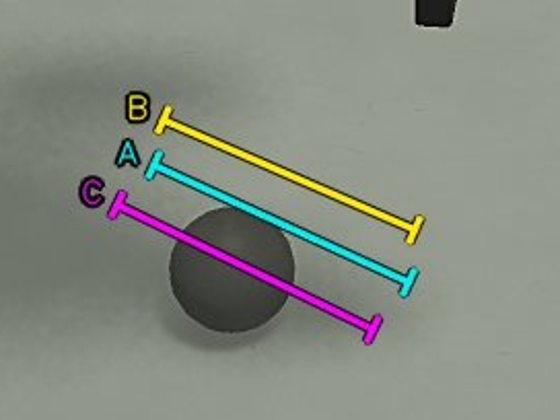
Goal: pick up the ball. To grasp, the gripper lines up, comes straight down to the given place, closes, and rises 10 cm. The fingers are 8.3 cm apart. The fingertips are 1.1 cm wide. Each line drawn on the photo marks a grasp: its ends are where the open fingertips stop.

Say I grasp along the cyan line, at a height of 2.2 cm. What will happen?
It slips out as the fingers close.
